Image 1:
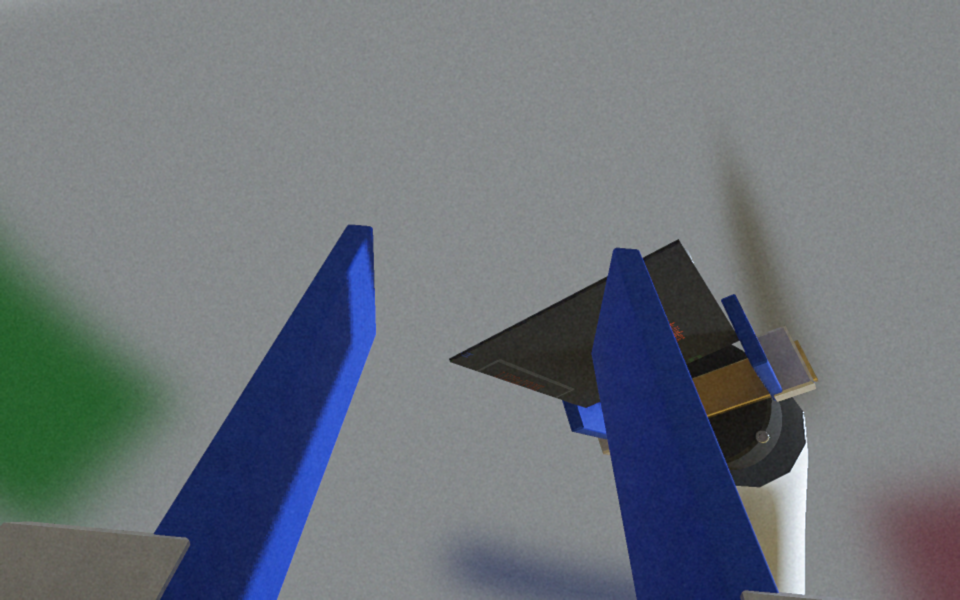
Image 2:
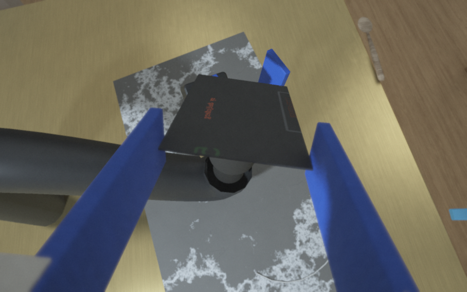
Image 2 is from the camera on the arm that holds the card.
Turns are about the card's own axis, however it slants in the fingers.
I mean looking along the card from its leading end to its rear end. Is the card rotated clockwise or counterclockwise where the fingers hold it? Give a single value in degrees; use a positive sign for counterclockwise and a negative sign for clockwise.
+3.1
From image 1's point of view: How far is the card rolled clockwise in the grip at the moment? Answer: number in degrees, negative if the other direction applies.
-3.1
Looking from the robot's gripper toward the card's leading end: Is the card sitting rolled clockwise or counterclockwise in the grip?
Clockwise
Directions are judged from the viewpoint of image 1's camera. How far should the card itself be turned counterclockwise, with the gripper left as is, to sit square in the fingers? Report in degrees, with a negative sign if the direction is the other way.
-3.1
